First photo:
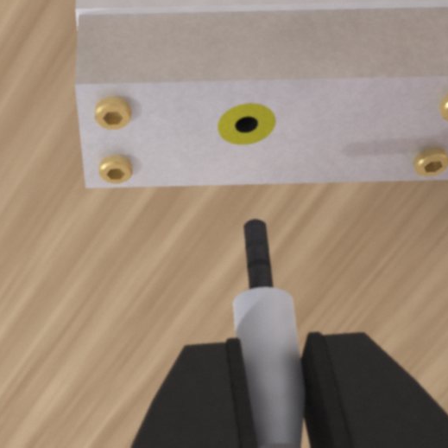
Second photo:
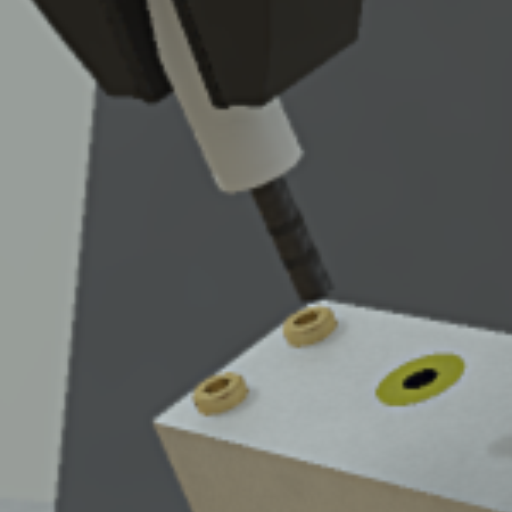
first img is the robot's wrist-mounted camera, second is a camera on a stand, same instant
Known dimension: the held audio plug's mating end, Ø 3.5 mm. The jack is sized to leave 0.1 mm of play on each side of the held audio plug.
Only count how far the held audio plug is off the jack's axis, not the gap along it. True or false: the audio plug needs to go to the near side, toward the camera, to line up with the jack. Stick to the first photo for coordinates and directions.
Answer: True
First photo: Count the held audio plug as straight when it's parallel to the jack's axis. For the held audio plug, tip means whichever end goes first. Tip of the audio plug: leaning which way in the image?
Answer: Right
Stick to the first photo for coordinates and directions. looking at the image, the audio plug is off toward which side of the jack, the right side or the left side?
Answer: the left side
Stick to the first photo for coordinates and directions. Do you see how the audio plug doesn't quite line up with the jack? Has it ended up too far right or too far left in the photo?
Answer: It's ended up too far left.
